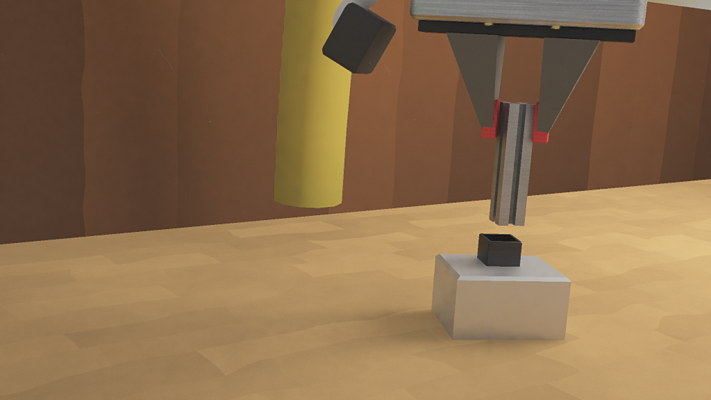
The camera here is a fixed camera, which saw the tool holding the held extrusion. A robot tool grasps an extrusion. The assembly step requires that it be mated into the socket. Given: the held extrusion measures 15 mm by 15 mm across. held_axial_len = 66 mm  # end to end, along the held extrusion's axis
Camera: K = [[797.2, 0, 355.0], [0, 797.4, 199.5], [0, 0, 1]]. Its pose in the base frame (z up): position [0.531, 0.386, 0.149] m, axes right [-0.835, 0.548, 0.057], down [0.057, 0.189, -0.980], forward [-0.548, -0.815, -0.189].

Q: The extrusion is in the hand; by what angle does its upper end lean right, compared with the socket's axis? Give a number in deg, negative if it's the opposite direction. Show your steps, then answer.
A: Leading end at (506, 222)
50 mm back along its center line: (514, 133)
If it were straight, that would be at (514, 133)
The difference has a component of 0.0 px right
At about 1.87 px/mm, that's 0.0 / 1.87 = 0.0 mm
Its upper end leans asin(0.0 / 50) = 0° that way
Answer: 0
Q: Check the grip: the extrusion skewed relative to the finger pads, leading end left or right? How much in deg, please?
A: 0°
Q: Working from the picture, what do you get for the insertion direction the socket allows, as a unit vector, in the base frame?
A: [0.00, 0.00, -1.00]
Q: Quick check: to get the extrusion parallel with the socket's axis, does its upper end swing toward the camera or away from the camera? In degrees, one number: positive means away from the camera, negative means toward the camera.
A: 0
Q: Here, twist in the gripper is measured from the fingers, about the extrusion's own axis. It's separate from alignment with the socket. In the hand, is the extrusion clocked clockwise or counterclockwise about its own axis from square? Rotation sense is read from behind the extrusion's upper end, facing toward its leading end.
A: counterclockwise
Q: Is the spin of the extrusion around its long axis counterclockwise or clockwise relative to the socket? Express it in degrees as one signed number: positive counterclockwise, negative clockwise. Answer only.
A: +3
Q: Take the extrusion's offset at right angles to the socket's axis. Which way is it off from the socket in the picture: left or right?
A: Right
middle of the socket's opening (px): (500, 237)
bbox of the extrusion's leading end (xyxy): [488, 219, 524, 225]
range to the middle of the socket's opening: 45.3 cm
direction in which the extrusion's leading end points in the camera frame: [-0.06, 0.98, 0.19]
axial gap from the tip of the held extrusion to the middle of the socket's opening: 8.7 mm
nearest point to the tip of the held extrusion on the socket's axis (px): (501, 222)
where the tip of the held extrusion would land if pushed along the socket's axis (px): (504, 237)
